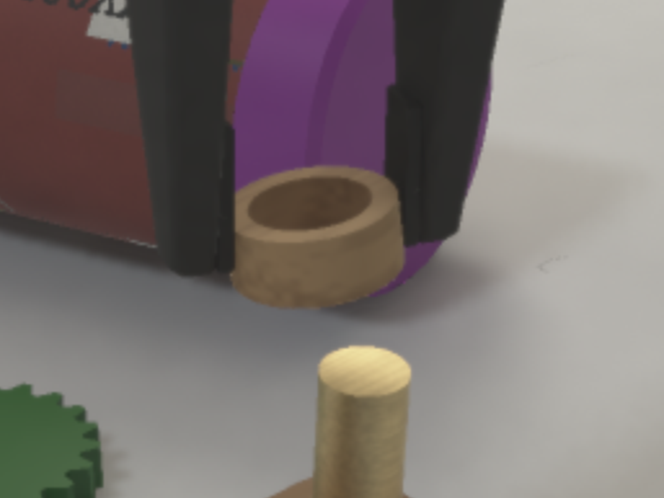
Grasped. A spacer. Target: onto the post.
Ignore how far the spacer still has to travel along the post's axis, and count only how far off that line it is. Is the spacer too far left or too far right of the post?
left
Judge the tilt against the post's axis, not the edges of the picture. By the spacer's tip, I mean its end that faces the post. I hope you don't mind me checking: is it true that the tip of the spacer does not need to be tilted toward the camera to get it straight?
Yes
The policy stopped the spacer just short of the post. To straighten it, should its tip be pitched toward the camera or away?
Its tip should be pitched away from the camera.
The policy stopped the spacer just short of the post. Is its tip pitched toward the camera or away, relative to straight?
Its tip is pitched toward the camera.
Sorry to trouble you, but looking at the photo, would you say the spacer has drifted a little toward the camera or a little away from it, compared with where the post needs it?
away
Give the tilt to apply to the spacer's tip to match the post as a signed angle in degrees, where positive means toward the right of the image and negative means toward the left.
-9°
